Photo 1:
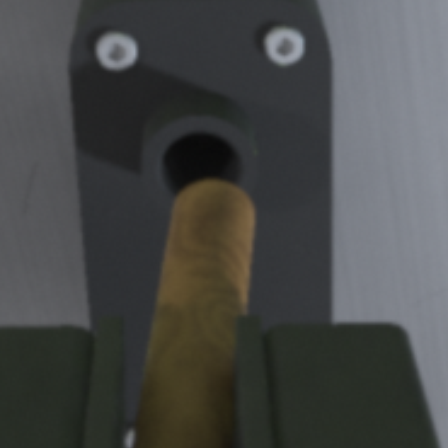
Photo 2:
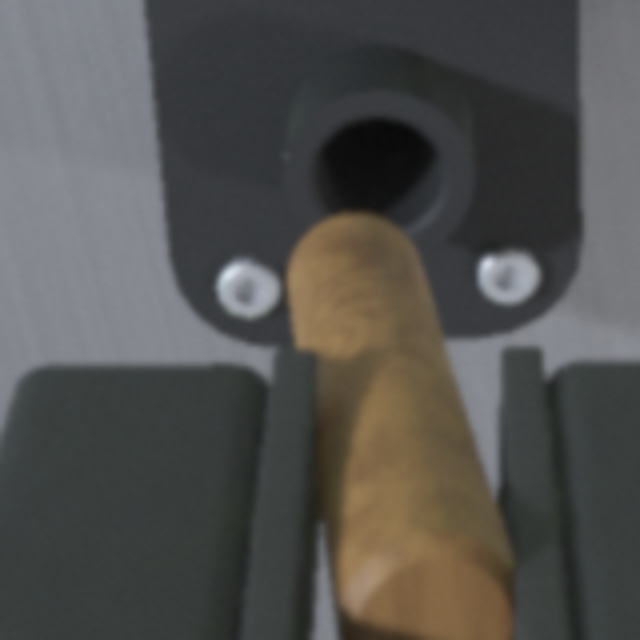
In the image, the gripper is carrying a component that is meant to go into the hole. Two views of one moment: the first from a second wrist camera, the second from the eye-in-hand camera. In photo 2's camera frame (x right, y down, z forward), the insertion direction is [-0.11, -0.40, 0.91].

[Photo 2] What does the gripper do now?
Tilt the component's tail end 5° left and 10° farther from the camera, pivoting on its leading end. Move the component 1.3 mm right and 0.9 mm closer to the camera. Then guide it straight in.
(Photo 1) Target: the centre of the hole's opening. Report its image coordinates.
(199, 169)
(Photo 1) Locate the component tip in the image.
(214, 209)
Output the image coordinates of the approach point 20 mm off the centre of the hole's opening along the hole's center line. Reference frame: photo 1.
(201, 254)
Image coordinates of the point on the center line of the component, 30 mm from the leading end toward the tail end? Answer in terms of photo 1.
(186, 416)
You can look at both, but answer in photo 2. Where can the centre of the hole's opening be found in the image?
(379, 178)
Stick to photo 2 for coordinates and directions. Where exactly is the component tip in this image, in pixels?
(354, 274)
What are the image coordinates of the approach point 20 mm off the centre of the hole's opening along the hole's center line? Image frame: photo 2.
(374, 327)
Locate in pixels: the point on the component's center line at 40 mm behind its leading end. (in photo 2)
(416, 552)
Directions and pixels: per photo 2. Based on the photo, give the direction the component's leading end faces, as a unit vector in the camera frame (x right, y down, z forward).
[-0.21, -0.24, 0.95]
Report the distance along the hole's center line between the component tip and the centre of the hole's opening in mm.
11.9 mm
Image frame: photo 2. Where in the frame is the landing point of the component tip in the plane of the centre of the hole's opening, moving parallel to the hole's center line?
(358, 189)
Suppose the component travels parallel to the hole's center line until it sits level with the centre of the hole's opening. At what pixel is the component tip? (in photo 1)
(212, 162)
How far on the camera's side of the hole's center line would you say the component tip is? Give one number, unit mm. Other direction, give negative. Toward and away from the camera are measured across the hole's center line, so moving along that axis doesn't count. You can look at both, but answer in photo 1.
0.8
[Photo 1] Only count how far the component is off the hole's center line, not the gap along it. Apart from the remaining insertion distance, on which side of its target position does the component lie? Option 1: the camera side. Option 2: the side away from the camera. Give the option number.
1
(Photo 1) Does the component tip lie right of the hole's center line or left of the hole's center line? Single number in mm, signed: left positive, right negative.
-1.4
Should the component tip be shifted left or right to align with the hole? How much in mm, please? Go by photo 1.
left, 1.4 mm
